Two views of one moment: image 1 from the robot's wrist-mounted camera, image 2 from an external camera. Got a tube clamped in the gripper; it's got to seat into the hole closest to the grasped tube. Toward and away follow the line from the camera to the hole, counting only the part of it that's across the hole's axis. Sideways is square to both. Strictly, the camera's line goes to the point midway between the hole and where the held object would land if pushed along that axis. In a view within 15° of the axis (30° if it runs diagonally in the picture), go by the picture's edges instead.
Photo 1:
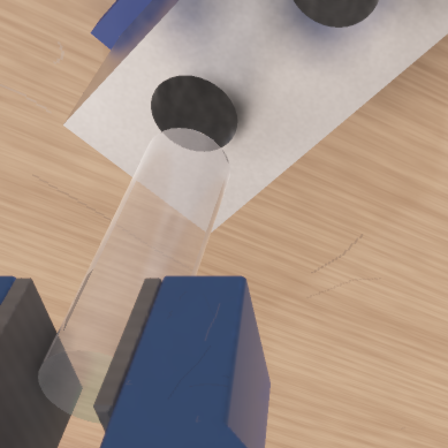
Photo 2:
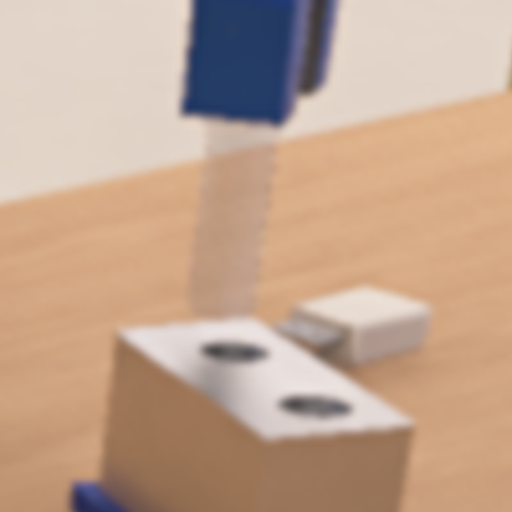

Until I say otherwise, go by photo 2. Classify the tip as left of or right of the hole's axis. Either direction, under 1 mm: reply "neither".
left
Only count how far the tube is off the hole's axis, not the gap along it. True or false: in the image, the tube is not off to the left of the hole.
False
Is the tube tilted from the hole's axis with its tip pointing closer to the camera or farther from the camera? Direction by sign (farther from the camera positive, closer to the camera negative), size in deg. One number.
0
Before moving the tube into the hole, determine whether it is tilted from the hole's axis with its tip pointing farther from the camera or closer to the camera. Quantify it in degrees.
0°
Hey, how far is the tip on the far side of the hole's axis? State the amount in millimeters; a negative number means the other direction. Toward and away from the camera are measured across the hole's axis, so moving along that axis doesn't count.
+1
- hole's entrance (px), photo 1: [194, 114]
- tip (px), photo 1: [190, 161]
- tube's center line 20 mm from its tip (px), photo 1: [157, 239]
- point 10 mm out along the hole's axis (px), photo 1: [179, 148]
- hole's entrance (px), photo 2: [234, 351]
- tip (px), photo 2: [219, 311]
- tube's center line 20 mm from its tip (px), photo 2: [233, 208]
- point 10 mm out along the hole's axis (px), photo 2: [241, 300]
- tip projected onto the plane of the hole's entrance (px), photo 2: [214, 349]
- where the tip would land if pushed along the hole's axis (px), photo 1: [200, 135]
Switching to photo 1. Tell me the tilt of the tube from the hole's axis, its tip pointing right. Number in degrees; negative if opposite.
0
